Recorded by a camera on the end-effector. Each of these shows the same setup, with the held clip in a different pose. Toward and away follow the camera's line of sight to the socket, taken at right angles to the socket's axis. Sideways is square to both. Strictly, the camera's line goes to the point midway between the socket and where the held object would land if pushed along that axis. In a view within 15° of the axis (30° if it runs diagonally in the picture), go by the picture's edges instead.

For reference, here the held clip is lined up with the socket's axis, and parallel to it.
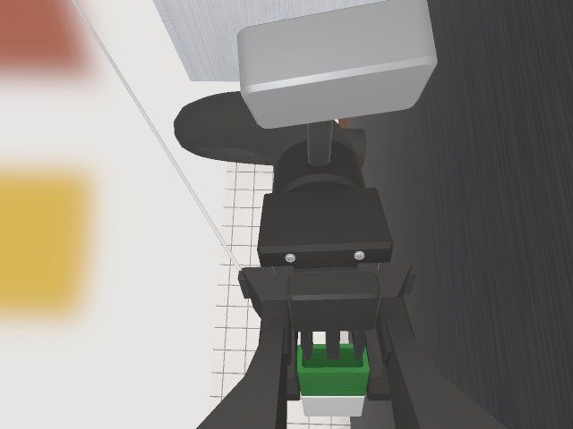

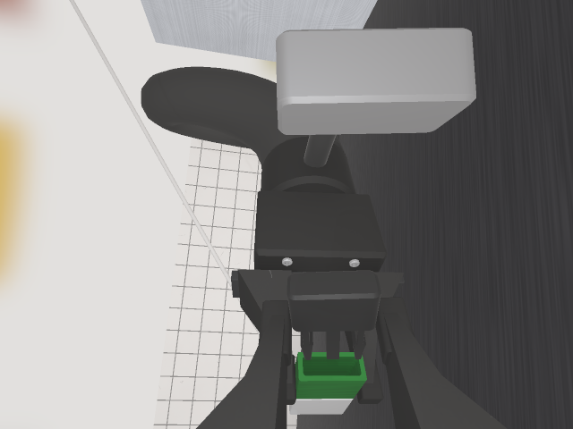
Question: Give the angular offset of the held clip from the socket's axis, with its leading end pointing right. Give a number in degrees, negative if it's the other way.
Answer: 10

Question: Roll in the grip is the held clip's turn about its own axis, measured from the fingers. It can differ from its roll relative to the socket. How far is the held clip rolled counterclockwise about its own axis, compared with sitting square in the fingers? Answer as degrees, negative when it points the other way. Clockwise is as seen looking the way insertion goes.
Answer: 0

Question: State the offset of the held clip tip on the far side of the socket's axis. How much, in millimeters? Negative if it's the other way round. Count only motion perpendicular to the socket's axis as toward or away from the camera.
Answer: 0

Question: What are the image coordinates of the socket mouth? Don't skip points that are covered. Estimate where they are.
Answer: (331,365)

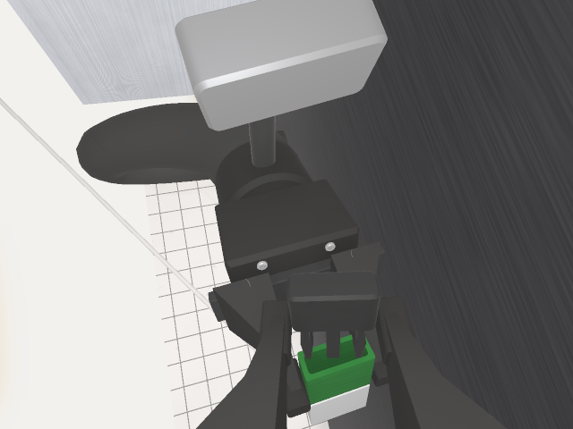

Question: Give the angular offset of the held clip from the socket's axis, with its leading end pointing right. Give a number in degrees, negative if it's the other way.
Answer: 0

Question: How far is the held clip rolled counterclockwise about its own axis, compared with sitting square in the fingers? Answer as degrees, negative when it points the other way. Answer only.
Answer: 0

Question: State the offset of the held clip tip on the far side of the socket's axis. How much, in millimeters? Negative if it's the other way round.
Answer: 2

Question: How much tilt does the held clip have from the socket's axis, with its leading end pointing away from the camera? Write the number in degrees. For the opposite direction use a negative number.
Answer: 1

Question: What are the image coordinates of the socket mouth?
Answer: (335,355)

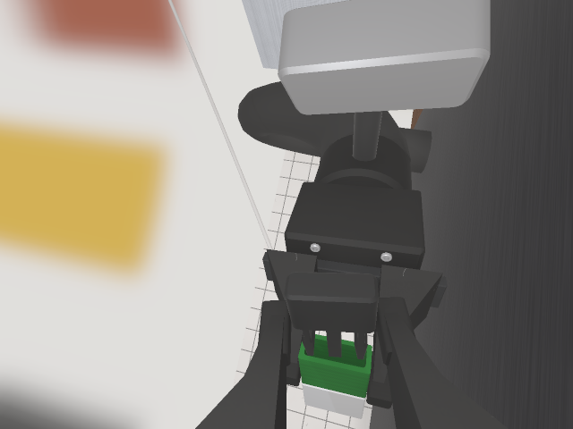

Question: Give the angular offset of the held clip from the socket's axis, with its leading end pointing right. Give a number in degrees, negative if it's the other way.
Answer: 3

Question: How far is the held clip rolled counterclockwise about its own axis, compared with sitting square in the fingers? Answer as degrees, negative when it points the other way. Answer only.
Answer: -6

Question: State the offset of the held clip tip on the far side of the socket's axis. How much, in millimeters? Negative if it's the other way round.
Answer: 0

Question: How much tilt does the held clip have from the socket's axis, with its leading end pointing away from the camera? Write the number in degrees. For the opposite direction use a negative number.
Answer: 2

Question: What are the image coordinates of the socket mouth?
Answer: (335,351)

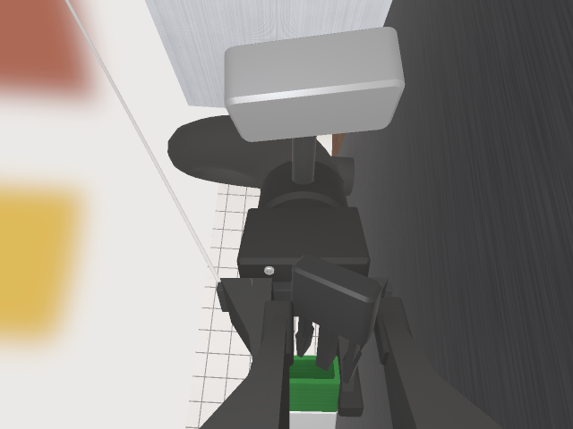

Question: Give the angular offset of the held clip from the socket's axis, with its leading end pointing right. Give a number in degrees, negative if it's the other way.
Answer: -3

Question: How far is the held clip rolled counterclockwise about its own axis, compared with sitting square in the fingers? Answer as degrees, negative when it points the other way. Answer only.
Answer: -31

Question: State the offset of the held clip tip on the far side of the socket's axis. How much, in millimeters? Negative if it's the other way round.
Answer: -2

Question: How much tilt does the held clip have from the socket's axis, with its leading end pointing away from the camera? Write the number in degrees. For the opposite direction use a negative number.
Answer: -6

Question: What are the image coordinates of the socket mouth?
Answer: (303,368)

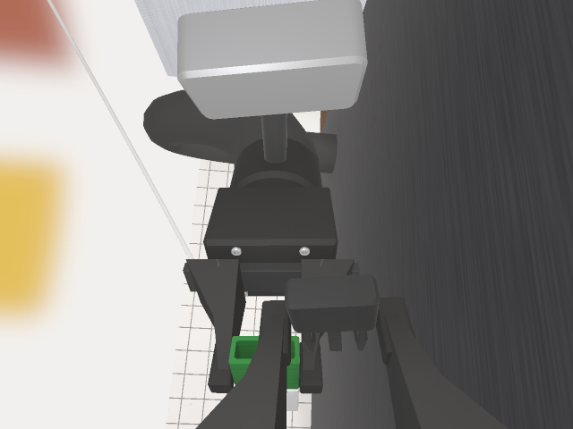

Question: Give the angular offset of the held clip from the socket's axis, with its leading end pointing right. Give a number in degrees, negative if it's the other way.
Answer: 7

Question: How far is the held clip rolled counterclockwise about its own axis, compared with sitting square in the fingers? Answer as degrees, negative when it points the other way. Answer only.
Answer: 0

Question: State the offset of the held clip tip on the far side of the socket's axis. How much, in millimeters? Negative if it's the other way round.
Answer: 2

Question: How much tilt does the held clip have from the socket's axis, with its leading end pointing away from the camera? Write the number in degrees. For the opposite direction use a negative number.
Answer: 8

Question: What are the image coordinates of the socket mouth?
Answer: (264,349)

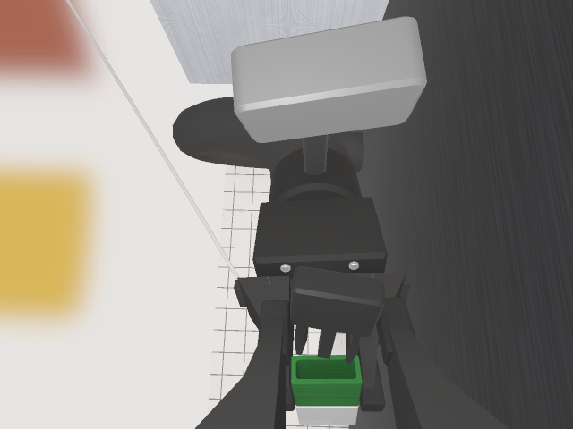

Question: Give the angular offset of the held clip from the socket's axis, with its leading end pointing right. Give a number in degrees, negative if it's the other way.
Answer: -7

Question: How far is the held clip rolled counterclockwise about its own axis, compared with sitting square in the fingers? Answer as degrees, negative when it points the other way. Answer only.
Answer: -8

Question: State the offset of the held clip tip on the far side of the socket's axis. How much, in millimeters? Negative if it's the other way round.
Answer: 2

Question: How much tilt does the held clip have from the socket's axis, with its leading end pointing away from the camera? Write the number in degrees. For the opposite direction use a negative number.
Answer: 0

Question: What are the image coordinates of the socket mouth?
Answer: (325,369)

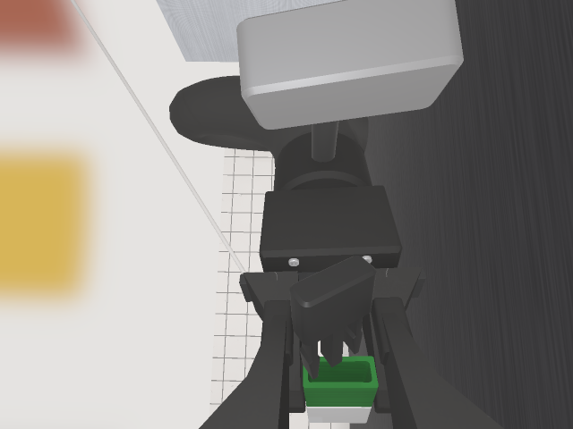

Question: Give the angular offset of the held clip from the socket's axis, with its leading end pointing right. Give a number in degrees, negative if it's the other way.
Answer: 0

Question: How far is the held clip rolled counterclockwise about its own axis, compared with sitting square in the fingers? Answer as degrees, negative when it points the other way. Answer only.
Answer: 32

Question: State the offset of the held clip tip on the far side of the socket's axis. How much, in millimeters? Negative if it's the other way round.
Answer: 3

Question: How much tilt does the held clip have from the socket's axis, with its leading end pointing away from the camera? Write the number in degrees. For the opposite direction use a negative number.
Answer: -10

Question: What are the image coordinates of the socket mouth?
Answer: (339,371)
